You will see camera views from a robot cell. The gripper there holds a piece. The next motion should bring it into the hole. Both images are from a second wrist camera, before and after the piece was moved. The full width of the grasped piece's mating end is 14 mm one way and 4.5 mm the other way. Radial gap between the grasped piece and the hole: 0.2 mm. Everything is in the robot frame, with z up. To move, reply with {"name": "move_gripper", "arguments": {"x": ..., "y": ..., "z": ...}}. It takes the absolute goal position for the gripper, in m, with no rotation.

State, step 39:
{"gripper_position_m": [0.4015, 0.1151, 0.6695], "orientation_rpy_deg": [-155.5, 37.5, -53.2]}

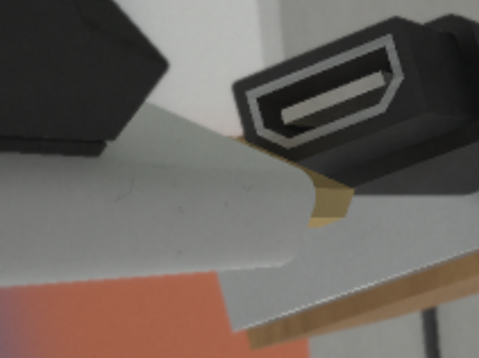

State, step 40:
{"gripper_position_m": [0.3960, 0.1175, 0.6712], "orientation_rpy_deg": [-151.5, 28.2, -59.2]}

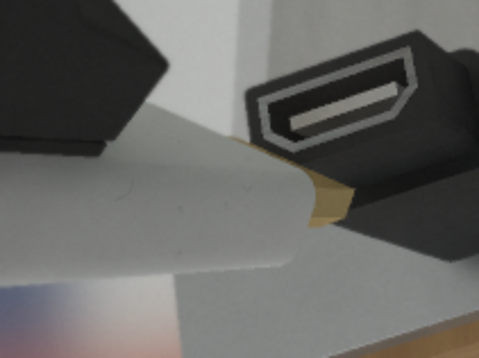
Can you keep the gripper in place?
{"name": "move_gripper", "arguments": {"x": 0.3960, "y": 0.1175, "z": 0.6712}}
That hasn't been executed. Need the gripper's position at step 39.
[0.4015, 0.1151, 0.6695]
